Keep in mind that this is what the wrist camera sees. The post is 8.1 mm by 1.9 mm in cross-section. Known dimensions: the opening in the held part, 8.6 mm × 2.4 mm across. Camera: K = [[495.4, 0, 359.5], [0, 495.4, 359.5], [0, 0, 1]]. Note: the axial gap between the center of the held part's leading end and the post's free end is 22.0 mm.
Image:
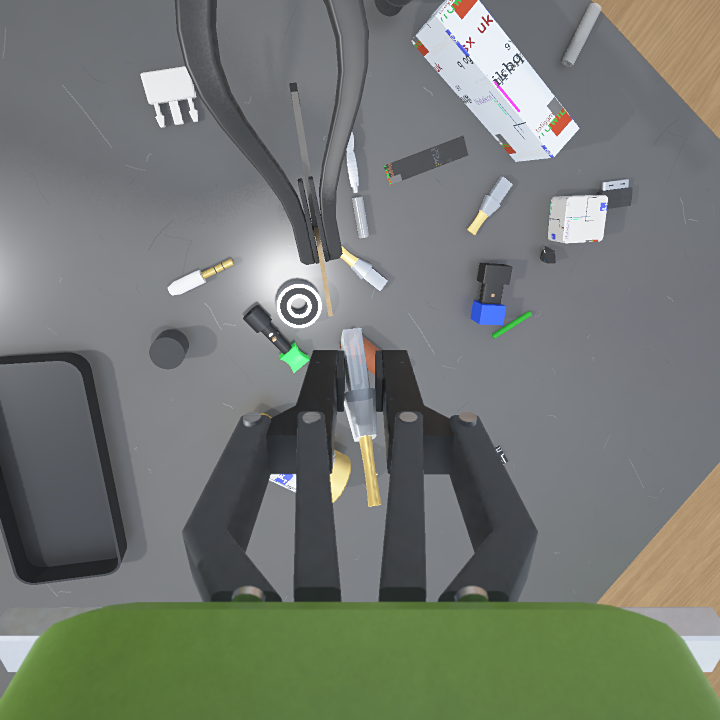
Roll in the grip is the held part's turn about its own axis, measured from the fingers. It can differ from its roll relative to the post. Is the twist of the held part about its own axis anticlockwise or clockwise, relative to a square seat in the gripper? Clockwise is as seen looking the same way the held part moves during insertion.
clockwise
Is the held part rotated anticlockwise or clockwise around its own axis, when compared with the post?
clockwise
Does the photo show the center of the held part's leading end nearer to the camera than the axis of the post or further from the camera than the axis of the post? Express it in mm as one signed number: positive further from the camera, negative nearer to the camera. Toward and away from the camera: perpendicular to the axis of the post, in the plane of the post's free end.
-39.1
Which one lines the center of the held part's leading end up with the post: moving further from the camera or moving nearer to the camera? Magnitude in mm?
further, 39.1 mm
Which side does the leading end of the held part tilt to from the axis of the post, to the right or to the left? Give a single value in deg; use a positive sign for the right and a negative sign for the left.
2
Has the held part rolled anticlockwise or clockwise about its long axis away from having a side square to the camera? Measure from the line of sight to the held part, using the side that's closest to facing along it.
clockwise
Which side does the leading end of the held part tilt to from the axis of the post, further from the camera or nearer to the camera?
further
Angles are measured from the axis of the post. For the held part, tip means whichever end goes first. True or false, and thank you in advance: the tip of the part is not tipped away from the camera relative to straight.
False
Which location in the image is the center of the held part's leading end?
(350, 334)
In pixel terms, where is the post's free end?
(330, 313)
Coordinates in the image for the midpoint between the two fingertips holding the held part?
(360, 366)
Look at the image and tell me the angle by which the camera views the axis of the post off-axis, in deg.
71°
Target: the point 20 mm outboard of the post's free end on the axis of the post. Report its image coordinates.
(337, 358)
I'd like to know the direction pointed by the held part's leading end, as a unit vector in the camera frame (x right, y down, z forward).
[-0.14, -0.95, 0.30]
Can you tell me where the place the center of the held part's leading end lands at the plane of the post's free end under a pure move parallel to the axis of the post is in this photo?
(340, 275)
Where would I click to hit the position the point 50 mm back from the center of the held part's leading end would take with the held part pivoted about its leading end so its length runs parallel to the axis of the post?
(376, 484)
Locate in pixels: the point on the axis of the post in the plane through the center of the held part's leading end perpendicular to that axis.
(338, 362)
